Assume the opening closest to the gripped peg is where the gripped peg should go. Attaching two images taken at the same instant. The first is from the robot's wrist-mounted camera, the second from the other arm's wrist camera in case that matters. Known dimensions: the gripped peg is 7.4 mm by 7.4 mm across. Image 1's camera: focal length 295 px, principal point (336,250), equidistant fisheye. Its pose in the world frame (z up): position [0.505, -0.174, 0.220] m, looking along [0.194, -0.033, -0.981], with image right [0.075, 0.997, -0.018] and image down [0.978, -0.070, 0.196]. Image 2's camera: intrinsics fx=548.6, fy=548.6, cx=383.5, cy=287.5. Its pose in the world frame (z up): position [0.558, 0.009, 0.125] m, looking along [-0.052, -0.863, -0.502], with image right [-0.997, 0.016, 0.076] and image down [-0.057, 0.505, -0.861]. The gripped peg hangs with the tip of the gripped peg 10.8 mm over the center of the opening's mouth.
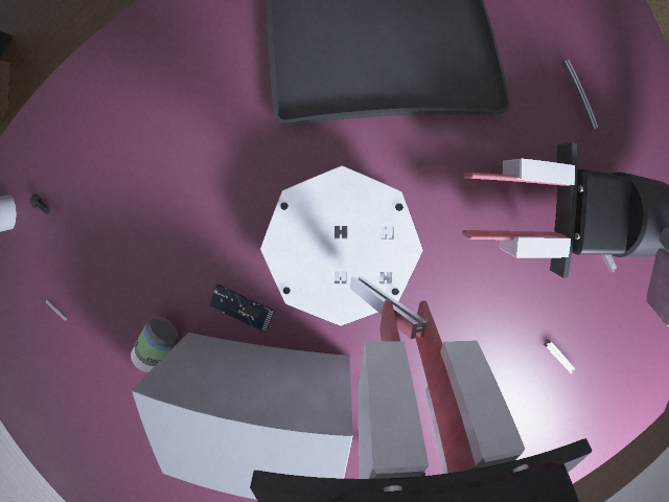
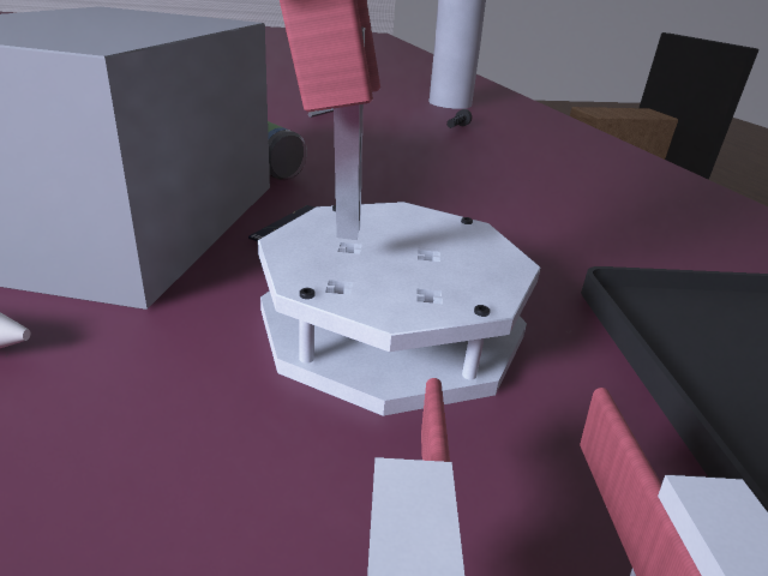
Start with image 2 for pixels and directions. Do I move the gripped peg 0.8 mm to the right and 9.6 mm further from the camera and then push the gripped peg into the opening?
Not yet. Tilt the gripped peg's back end 19.4° further from the camera, pivoting on its tip. Twist it 2.8° anticlockwise, as seen from its back end. Then make that move, and guide it straight in.
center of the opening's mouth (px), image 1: (340,277)
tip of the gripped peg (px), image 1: (355,282)
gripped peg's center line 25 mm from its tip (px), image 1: (372,295)
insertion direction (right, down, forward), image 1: [0.02, -0.20, 0.98]
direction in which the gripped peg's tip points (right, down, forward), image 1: [-0.32, -0.19, 0.93]
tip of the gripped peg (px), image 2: (348,232)
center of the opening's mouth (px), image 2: (350,248)
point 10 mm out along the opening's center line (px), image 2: (351,223)
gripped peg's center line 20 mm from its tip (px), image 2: (348,188)
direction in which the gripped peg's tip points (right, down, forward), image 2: [-0.05, 0.65, 0.76]
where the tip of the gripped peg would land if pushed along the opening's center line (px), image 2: (347,259)
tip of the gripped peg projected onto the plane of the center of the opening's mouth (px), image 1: (354,277)
